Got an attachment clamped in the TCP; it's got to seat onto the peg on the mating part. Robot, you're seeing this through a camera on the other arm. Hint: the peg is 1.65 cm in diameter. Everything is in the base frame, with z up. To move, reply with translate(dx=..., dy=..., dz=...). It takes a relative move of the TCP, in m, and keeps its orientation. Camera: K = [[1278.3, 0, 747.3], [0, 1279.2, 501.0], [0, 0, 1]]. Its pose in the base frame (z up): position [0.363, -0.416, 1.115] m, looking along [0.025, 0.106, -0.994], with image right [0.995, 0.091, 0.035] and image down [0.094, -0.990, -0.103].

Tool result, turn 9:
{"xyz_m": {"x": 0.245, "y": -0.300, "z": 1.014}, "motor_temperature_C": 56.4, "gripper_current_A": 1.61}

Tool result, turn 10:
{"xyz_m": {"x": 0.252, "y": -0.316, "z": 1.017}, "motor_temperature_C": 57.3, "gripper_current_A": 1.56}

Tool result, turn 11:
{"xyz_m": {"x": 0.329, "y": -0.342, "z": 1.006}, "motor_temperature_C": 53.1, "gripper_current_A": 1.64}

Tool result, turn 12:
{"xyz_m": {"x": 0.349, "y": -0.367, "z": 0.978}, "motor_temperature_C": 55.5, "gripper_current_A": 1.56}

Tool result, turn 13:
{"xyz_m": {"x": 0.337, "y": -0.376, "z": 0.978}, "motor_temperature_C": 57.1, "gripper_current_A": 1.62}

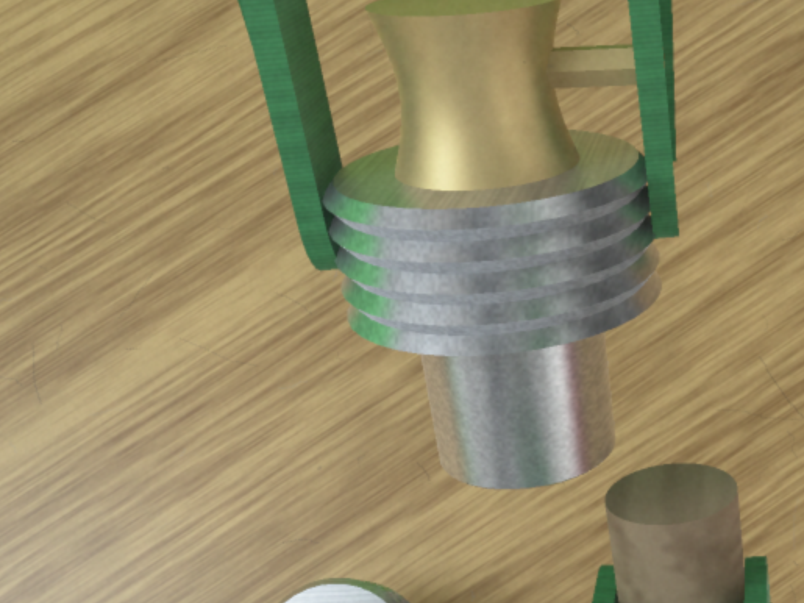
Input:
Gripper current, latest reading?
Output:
1.62 A
